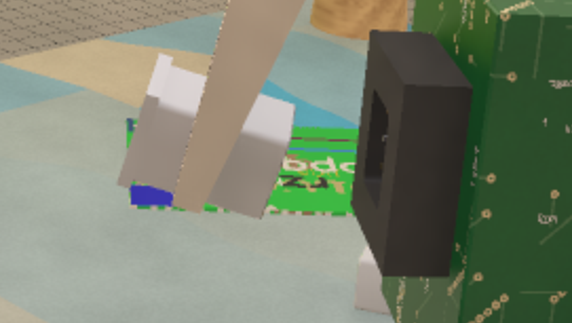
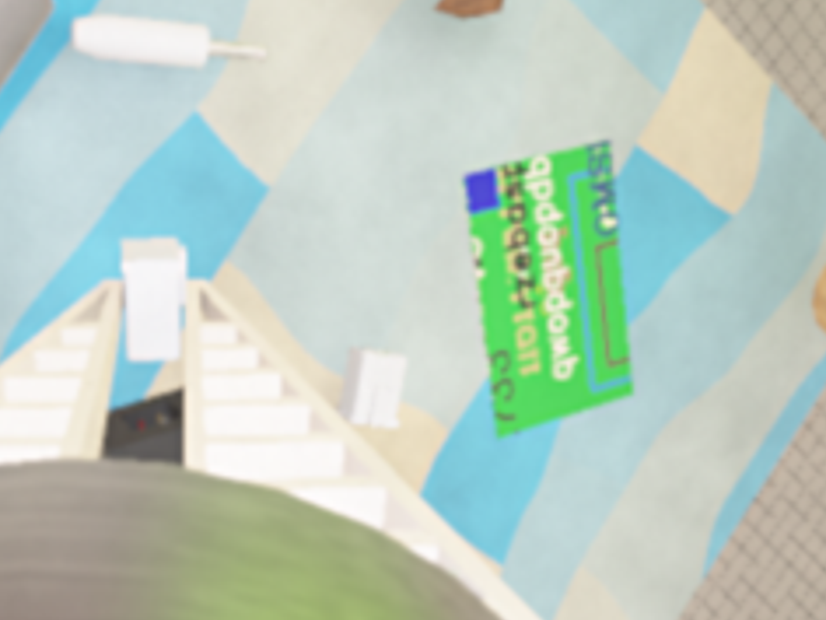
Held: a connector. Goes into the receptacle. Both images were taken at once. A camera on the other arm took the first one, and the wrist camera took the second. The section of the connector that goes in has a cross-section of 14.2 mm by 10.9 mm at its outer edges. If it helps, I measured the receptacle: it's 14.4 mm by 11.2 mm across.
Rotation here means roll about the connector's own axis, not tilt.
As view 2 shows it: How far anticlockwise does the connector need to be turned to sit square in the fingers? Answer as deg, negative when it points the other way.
-4.3
